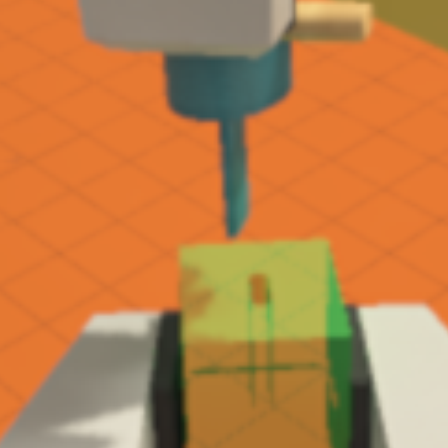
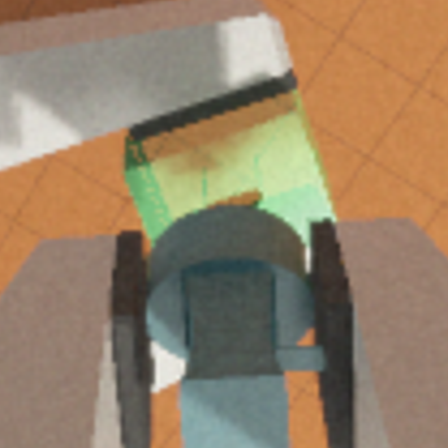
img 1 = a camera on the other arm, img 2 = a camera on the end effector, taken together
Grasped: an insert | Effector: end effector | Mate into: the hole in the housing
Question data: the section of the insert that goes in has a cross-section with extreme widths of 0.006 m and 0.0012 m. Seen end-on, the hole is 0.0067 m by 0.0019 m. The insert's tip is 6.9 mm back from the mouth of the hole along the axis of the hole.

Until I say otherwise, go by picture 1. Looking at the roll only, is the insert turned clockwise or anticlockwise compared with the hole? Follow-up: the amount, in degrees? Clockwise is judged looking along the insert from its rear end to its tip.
Clockwise, 16°
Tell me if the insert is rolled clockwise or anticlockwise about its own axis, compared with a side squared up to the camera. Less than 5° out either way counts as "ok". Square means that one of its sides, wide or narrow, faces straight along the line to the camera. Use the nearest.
Clockwise
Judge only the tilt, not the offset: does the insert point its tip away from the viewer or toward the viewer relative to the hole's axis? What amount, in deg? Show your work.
Tip at (238, 225)
10 mm back along its center line: (232, 123)
If it were straight, that would be at (235, 123)
The difference has a component of 0.0 px away from the viewer
At about 4.04 px/mm, that's 0.0 / 4.04 = 0.0 mm
Its rear end leans asin(0.0 / 10) = 0° that way
Final answer: 0°
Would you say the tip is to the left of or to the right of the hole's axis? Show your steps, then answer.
Tip at (238, 225), hole at (259, 288)
Gap along the axis ≈ 6.9 mm
Pushed straight in, it lands at (240, 290)
Its miss has a component of 19.5 px to the left
Scale that way ≈ 10.33 px/mm
Offset = 19.5 / 10.33 = 1.9 mm
Final answer: Left
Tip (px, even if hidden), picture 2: (225, 213)
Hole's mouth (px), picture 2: (232, 204)
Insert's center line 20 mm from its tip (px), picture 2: (228, 283)
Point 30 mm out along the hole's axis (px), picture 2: (241, 319)
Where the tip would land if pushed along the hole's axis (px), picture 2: (224, 190)
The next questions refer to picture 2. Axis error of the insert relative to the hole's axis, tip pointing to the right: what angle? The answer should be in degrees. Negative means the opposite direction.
0
